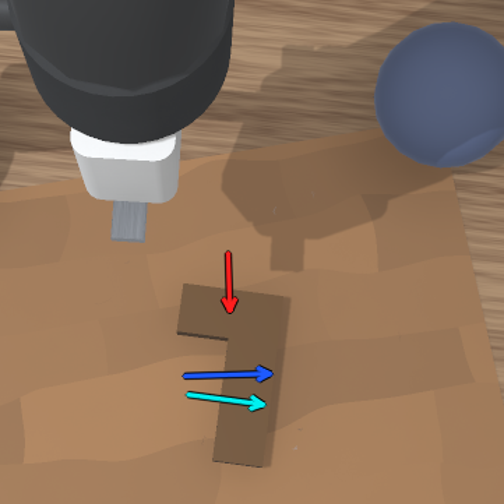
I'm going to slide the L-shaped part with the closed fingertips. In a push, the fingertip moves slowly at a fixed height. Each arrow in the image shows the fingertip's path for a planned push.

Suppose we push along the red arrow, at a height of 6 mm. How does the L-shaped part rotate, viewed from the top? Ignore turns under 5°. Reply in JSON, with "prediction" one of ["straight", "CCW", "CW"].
{"prediction": "straight"}
